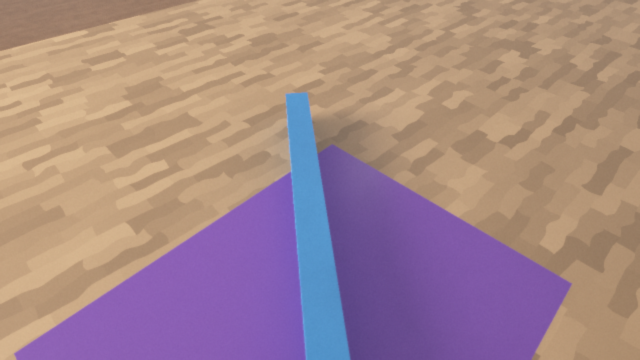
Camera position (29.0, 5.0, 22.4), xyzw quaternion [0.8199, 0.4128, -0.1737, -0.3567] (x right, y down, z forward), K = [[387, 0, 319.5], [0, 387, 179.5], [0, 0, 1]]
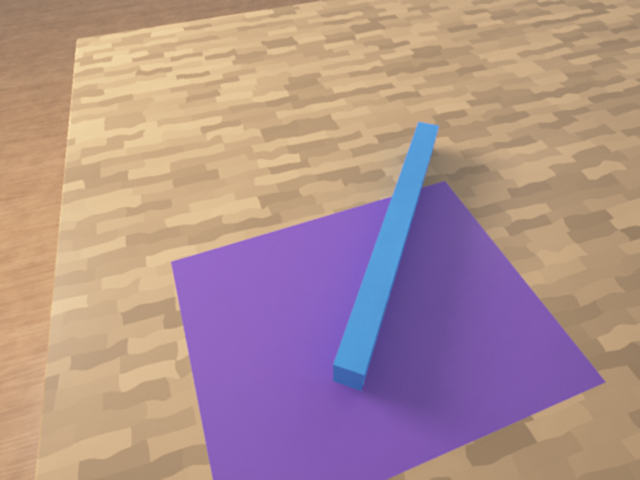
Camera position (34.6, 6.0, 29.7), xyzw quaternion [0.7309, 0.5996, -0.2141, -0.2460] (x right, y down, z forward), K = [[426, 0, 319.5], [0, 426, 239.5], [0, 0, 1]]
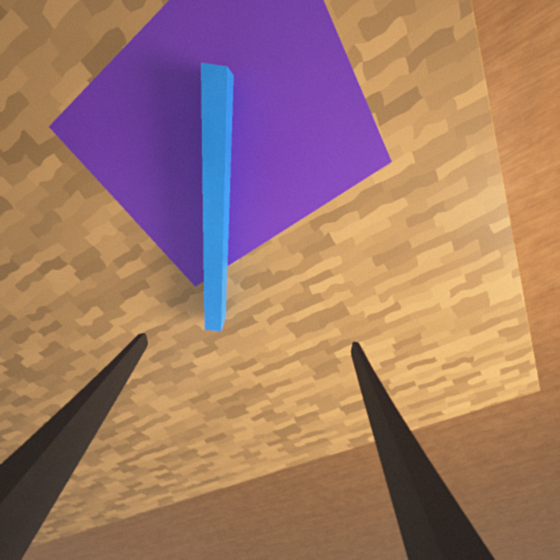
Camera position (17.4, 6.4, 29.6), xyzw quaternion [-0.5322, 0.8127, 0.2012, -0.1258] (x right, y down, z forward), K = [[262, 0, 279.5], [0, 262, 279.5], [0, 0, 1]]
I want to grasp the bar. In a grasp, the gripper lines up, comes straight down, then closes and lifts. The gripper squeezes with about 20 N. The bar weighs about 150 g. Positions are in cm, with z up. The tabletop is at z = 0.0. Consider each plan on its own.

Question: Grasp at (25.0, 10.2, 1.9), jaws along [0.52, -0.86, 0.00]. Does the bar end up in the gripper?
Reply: No

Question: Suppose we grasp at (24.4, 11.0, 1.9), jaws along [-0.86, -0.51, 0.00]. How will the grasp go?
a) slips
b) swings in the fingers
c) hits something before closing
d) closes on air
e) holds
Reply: b

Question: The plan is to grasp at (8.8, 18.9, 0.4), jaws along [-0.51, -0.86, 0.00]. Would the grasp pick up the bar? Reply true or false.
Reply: true

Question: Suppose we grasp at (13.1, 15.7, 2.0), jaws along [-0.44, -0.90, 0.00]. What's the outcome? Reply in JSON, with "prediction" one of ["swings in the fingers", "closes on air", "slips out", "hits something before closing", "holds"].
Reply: {"prediction": "holds"}

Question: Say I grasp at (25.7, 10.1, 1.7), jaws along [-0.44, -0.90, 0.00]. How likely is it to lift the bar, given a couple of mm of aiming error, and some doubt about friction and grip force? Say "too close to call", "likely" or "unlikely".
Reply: too close to call

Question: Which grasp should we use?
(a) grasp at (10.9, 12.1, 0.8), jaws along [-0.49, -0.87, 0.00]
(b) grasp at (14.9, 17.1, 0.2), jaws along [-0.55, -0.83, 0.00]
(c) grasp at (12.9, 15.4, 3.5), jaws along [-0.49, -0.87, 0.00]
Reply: (b)

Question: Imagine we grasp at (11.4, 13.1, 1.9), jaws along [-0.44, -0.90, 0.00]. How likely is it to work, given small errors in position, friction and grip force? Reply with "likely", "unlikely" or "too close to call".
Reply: unlikely

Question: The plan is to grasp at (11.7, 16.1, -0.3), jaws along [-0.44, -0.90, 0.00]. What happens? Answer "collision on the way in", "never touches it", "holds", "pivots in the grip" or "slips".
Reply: collision on the way in
